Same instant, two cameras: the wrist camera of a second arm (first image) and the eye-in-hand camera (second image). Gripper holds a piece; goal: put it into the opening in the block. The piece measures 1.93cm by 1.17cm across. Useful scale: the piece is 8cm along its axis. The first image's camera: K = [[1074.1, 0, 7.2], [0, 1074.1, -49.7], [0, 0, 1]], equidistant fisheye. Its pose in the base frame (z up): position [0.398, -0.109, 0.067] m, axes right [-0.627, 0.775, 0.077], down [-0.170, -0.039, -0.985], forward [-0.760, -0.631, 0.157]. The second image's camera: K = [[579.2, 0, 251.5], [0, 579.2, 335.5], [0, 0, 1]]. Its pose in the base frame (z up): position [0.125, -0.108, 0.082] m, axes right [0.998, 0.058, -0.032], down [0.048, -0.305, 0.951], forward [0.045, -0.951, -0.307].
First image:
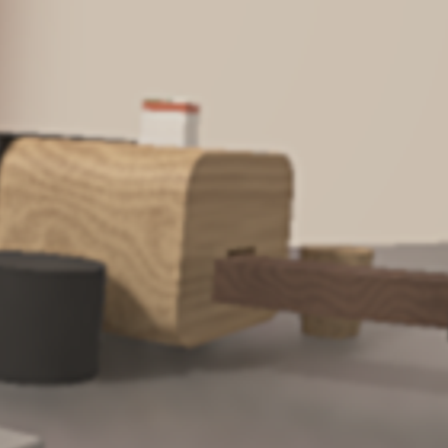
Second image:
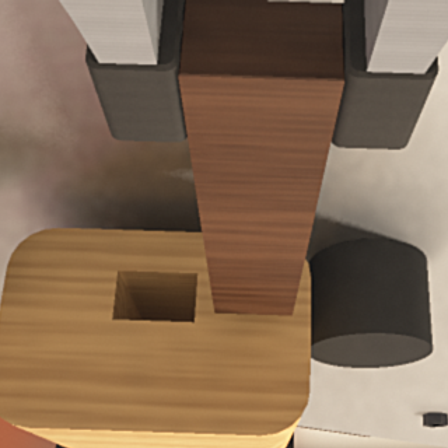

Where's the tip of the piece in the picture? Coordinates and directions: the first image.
(227, 277)
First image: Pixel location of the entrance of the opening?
(240, 270)
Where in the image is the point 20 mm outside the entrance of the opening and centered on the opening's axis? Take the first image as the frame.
(302, 277)
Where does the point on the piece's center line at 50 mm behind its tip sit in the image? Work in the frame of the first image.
(402, 296)
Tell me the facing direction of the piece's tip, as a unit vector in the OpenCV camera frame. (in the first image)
[-0.80, 0.03, 0.59]
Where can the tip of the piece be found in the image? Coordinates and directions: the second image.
(254, 292)
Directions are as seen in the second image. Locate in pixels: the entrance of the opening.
(155, 296)
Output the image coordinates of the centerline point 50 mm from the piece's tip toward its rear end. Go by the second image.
(258, 180)
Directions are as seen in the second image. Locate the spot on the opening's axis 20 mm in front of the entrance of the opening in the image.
(142, 263)
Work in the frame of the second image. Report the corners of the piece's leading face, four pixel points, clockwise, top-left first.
(216, 269), (292, 272), (292, 316), (214, 313)
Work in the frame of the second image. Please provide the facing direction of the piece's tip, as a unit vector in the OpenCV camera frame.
[-0.01, 0.31, 0.95]
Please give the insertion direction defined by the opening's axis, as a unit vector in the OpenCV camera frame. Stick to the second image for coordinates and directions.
[-0.01, 0.31, 0.95]
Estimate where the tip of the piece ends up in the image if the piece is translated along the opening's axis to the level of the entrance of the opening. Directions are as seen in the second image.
(253, 303)
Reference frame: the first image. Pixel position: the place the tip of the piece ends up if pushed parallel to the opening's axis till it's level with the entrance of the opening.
(202, 274)
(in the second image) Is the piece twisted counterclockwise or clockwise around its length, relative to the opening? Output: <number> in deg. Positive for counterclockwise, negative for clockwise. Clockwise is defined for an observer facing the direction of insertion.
0
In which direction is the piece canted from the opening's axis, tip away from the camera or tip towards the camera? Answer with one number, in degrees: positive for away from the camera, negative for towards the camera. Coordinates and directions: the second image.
0
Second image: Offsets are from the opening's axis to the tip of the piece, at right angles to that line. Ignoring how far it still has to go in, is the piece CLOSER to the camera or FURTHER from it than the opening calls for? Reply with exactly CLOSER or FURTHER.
CLOSER
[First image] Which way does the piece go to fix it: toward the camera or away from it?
Away from the camera, 26 mm.
